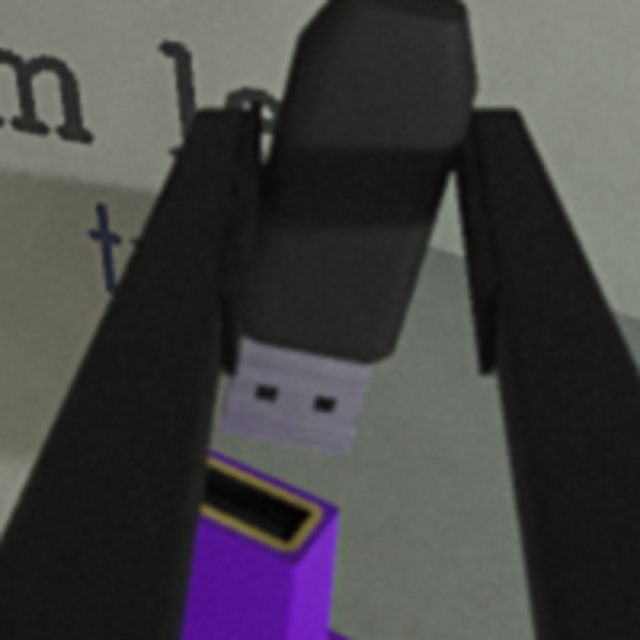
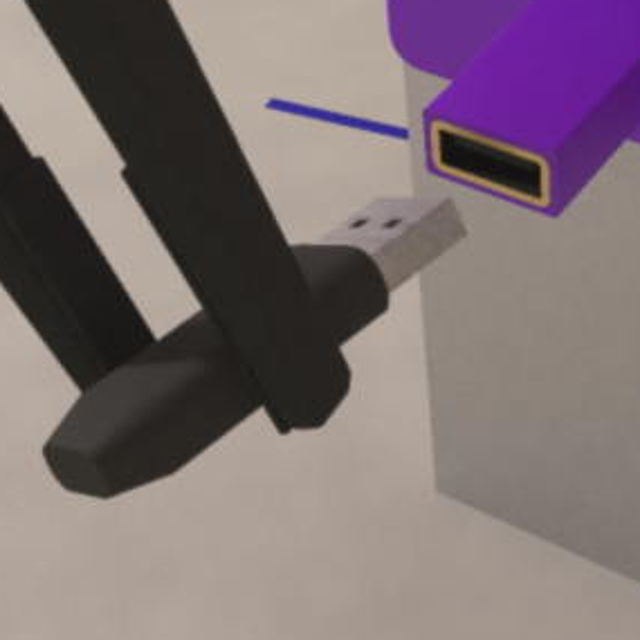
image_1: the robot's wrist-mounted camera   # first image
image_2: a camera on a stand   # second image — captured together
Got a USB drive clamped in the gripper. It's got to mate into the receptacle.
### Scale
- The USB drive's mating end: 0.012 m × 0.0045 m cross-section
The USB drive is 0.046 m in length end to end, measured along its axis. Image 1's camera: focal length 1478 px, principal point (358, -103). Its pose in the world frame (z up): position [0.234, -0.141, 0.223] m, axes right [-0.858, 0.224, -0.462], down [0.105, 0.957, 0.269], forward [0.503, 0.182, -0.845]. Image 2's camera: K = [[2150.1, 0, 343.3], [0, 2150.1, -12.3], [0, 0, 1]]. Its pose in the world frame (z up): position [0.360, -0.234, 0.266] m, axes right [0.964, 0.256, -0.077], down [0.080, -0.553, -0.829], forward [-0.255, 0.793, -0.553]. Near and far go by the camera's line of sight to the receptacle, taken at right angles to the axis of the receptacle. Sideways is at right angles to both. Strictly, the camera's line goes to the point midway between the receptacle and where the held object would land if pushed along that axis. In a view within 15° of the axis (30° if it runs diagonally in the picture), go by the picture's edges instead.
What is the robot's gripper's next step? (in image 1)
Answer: Swing the USB drive's rear end 9 degrees left and 5 degrees away from the camera, pivoting on its leading end. Roll it 28 degrees clockwise, as seen from its rear end. Shift the USB drive 3.1 mm left. Then slide it straight in.
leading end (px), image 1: (283, 427)
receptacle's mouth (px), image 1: (244, 502)
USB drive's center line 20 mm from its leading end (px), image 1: (332, 255)
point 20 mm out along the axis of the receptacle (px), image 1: (255, 322)
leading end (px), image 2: (423, 214)
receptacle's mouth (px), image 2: (489, 163)
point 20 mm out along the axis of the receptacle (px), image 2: (382, 276)
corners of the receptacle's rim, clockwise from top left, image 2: (438, 127), (541, 163), (542, 200), (440, 163)
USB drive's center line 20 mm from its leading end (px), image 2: (282, 318)
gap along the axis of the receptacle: 8.7 mm
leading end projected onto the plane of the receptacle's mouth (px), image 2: (468, 167)
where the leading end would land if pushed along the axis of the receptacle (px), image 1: (278, 503)

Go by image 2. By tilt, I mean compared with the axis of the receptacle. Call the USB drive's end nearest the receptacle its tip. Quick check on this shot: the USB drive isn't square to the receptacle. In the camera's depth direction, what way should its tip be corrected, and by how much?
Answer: Away from the camera, 6°
